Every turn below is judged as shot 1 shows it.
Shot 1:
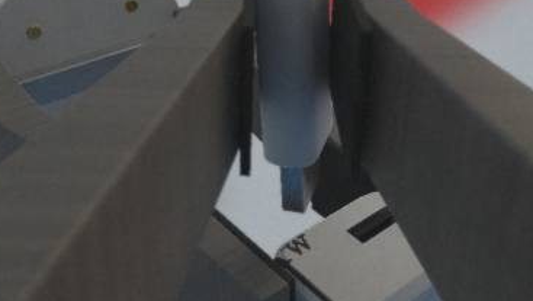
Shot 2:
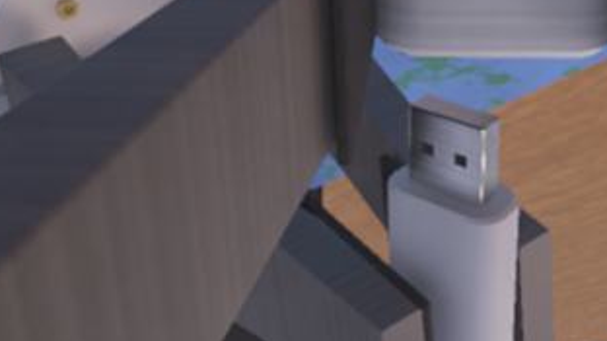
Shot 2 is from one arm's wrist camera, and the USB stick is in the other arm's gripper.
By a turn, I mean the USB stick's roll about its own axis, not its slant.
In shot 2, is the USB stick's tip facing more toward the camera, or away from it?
Toward
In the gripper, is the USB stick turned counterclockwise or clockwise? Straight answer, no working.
Clockwise
